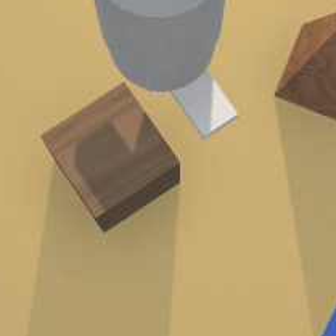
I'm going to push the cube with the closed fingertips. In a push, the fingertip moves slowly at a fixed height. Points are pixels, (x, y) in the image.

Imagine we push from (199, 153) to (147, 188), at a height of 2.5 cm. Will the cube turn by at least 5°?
Yes
